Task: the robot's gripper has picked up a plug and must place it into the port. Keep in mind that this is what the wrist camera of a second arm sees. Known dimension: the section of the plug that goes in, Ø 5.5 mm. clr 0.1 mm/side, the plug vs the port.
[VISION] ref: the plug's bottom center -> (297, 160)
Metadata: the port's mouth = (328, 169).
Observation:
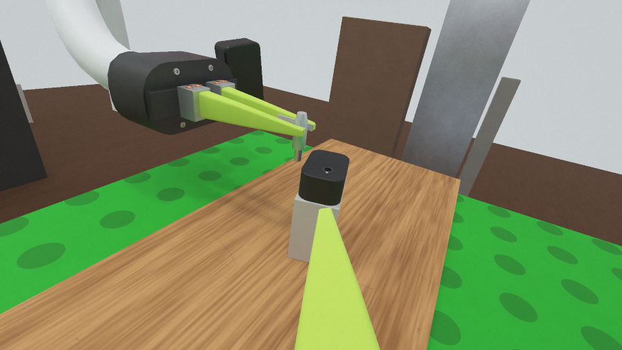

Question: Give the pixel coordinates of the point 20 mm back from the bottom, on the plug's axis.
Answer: (299, 136)
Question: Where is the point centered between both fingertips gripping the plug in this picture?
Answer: (309, 129)
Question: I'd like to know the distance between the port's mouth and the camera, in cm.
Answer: 20.4 cm
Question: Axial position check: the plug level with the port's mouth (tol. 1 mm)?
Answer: yes
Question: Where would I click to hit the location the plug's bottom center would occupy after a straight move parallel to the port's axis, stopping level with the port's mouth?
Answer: (297, 161)
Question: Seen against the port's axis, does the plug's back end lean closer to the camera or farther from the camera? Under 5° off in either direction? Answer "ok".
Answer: ok
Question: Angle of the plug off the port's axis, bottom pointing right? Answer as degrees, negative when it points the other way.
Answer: 0.9
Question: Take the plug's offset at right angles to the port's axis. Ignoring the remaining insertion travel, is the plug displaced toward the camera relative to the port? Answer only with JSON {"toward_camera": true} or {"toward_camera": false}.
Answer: {"toward_camera": false}
